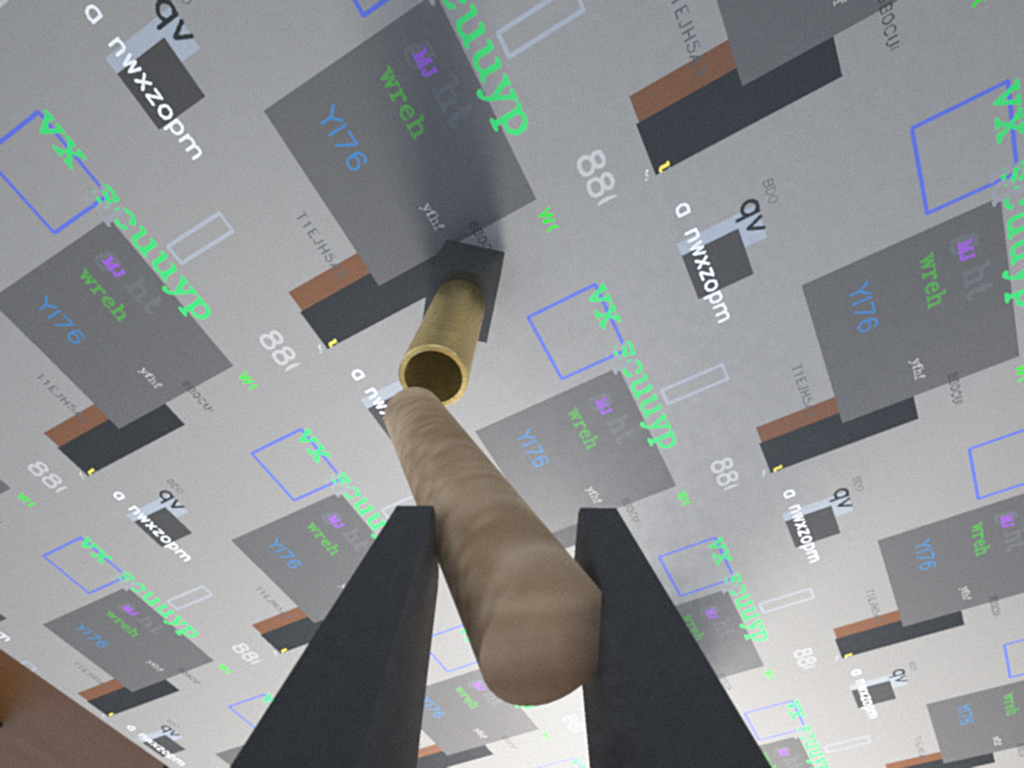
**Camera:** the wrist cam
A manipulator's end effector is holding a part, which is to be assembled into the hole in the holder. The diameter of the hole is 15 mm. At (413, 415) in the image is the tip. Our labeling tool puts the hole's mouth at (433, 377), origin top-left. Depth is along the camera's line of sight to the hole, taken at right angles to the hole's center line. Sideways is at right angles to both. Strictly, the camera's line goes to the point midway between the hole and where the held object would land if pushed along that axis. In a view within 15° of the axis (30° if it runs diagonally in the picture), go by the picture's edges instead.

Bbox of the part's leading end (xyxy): [384, 387, 442, 443]
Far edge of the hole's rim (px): (424, 400)
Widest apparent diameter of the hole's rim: 59 px
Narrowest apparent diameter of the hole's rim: 51 px
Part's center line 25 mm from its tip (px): (432, 447)
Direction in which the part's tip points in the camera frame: [-0.33, -0.21, 0.92]
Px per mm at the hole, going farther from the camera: 3.4
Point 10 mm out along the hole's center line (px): (426, 395)
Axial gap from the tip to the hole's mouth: 7 mm
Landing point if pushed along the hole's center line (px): (418, 402)
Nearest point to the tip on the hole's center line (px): (428, 389)

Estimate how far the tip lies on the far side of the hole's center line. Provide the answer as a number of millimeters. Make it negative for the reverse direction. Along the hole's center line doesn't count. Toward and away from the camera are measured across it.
+8

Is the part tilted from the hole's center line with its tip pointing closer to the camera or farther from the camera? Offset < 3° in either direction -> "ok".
Farther

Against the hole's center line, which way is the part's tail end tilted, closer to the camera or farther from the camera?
Closer

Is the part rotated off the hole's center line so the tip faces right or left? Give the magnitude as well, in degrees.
14° left

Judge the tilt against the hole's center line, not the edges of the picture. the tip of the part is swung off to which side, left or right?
left

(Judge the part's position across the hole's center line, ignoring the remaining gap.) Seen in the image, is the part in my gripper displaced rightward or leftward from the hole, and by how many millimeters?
Leftward, 1 mm

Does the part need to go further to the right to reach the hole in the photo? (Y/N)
Y
